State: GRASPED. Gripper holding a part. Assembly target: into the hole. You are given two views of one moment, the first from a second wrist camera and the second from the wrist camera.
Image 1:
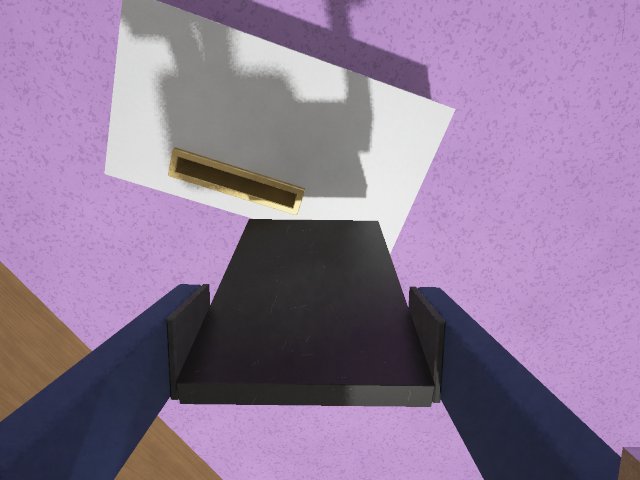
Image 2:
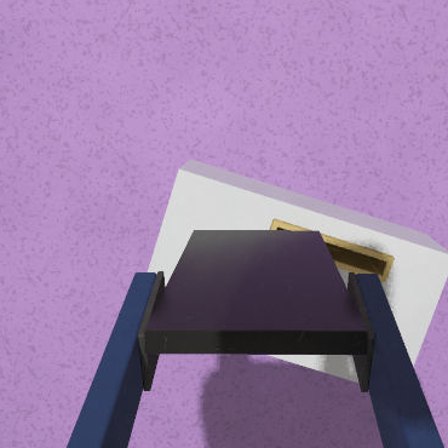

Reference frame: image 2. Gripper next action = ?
Turn the part 18° clockwise, as seen from its tail end. Move the part 3.0 cm right and 2.1 cm to the far side. Then push it straight in.
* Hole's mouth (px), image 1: (236, 183)
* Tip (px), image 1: (313, 226)
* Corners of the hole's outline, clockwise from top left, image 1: (177, 157), (297, 194), (292, 208), (175, 172)
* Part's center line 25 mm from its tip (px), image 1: (312, 253)
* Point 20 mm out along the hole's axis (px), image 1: (227, 197)
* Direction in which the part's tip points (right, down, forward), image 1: [0.00, -0.42, 0.91]
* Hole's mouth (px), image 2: (330, 251)
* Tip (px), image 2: (256, 237)
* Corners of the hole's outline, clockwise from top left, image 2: (277, 227), (387, 261), (382, 275), (273, 241)
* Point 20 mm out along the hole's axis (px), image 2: (337, 266)
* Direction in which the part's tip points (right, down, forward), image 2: [0.01, -0.11, 0.99]
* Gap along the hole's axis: 1.9 cm
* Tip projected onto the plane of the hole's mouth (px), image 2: (256, 225)
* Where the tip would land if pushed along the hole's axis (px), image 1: (314, 210)
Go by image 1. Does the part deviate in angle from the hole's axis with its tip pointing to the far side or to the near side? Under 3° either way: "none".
none
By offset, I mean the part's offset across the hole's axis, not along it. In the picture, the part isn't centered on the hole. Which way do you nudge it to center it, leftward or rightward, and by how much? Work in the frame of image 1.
Leftward, 37 mm
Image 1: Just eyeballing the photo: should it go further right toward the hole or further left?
It should go further left.
